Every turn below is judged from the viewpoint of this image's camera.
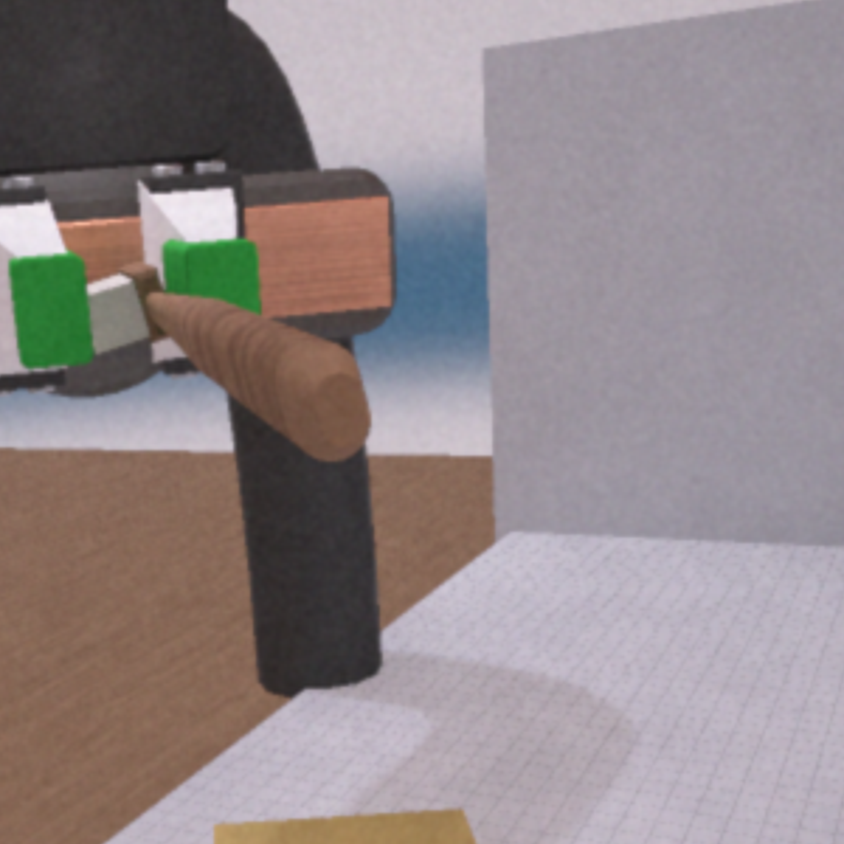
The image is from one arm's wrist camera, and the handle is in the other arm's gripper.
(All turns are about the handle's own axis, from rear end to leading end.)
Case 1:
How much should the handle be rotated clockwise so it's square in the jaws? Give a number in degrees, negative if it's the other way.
+13
